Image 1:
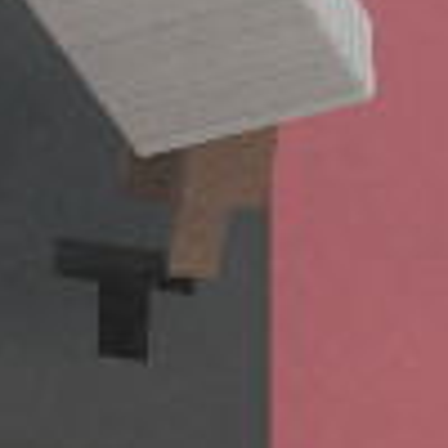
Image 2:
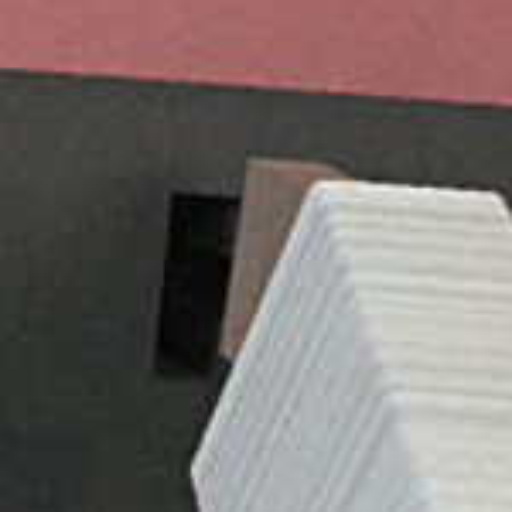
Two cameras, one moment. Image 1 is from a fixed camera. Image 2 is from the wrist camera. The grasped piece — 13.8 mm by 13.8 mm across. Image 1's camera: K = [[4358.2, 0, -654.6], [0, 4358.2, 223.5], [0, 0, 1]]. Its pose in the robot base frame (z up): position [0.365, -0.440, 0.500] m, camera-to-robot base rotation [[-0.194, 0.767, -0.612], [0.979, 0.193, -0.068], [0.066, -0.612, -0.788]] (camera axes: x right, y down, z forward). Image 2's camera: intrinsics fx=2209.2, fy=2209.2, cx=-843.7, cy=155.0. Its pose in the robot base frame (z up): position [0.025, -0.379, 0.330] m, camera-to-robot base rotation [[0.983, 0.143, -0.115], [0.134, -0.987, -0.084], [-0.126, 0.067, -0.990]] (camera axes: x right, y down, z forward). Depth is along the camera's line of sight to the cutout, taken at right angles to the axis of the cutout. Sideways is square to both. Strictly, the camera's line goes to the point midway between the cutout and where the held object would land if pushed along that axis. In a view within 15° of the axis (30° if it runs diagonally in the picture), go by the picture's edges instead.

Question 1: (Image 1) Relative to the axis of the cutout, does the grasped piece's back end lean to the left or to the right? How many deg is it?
6° left
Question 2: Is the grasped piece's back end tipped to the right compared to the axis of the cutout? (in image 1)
no
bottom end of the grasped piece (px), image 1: (191, 226)
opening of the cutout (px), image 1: (124, 301)
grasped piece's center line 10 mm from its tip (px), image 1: (203, 160)
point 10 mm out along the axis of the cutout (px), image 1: (145, 240)
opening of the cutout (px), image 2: (261, 293)
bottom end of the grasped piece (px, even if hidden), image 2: (336, 262)
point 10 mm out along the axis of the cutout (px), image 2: (313, 312)
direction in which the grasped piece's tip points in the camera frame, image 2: [0.15, -0.17, 0.97]
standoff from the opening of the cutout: 13 mm
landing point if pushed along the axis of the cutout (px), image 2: (266, 242)
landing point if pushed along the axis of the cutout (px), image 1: (162, 306)
